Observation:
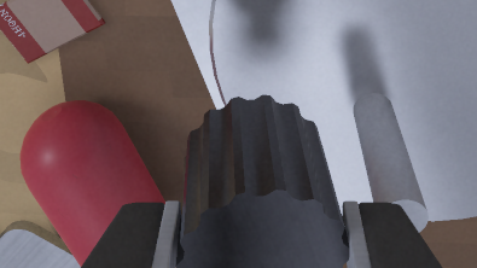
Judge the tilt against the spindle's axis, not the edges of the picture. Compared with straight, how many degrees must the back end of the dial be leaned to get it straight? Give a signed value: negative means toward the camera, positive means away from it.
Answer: +3°
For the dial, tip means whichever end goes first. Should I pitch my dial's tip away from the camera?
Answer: No.
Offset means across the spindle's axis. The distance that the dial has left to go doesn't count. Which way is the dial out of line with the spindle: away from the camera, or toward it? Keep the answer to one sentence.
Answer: It is out of line toward the camera.
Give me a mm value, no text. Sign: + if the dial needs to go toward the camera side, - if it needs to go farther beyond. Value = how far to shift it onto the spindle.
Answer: -19.5
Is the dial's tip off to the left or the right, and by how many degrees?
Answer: The left, 5°
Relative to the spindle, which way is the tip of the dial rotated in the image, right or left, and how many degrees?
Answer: Left, 5 degrees
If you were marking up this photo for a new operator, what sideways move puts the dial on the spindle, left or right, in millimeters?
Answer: Right, 23.4 mm
